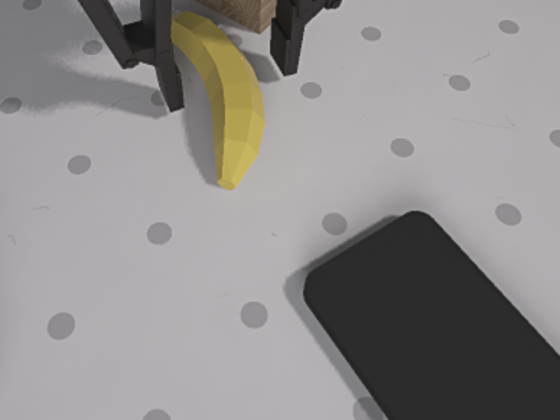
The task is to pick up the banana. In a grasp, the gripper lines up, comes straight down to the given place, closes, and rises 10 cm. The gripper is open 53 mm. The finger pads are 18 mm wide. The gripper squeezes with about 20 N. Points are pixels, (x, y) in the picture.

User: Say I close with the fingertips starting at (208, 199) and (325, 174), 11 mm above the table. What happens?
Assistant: The fingers miss it, and close on air.
